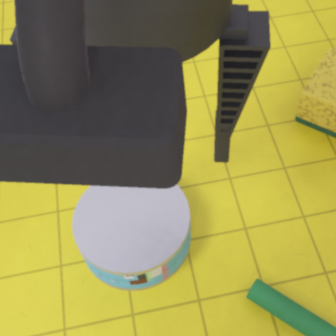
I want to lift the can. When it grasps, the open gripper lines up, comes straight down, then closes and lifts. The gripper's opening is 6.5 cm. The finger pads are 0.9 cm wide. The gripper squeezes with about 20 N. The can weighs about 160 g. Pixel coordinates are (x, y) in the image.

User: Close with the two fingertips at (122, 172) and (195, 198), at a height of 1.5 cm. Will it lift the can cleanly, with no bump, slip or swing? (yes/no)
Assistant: no
